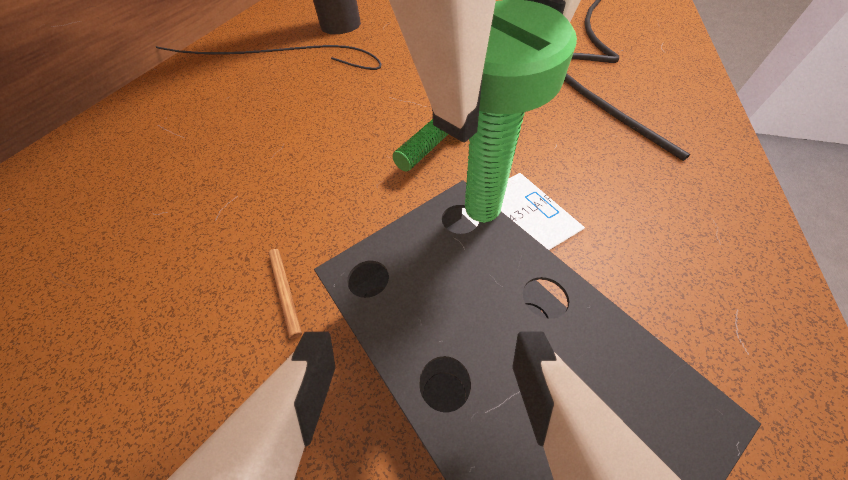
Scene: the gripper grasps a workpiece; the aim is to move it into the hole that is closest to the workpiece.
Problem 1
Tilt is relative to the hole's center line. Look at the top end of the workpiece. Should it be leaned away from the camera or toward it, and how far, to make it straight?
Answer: Away from the camera, 7 degrees

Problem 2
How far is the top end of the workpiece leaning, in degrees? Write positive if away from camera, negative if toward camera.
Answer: -7°

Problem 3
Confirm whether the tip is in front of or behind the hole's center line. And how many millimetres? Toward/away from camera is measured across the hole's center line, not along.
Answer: Behind, 8.3 mm

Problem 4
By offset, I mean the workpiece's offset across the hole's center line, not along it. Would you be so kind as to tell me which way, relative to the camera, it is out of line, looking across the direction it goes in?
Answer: Away from the camera
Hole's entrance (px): (460, 218)
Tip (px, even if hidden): (482, 208)
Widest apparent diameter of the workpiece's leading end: 33 px
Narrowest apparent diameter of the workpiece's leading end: 27 px
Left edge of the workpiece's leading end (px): (466, 206)
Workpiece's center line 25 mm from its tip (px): (487, 178)
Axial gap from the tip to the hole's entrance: 1.2 mm
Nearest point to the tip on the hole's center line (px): (460, 217)
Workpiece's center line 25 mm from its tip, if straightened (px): (488, 173)
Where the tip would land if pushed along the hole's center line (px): (482, 209)
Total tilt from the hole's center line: 7°
